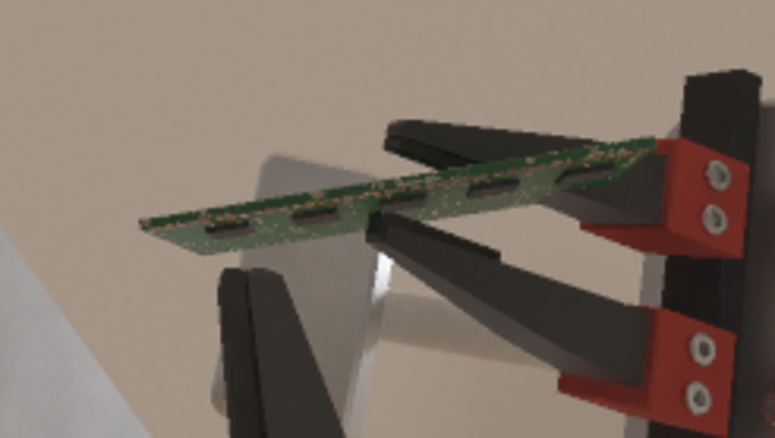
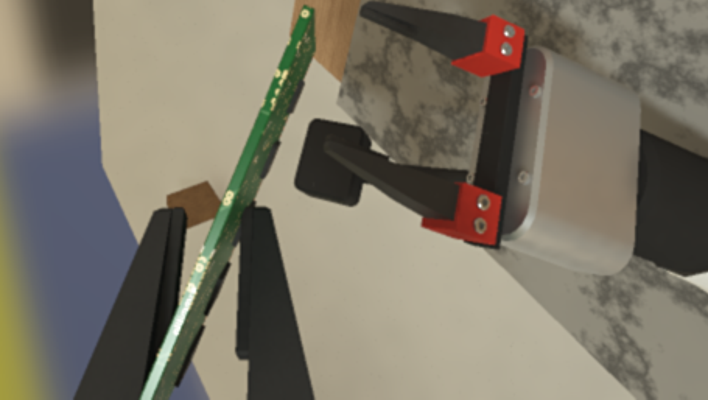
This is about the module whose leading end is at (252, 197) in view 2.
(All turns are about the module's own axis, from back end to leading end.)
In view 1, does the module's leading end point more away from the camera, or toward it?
toward
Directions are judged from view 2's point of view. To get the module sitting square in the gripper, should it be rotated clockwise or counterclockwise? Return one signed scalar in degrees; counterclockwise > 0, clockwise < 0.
23
